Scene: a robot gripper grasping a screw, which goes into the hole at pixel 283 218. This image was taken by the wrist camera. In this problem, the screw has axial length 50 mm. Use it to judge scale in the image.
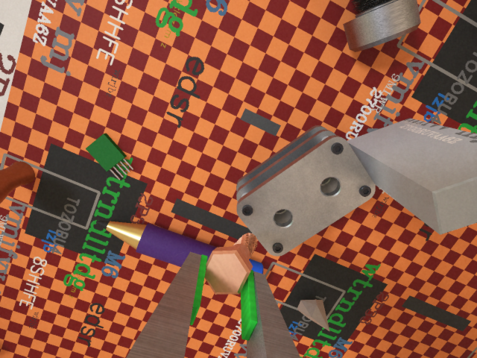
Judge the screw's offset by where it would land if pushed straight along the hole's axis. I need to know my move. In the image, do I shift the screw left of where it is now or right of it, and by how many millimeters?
Right of it, 18 mm
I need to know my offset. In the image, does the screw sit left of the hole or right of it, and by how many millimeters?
Left of it, 18 mm
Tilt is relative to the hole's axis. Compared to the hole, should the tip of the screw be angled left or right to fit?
Left.
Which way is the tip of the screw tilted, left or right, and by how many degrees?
Right, 6 degrees
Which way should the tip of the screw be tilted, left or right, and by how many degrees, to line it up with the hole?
Left, 6 degrees
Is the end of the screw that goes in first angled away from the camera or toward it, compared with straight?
away
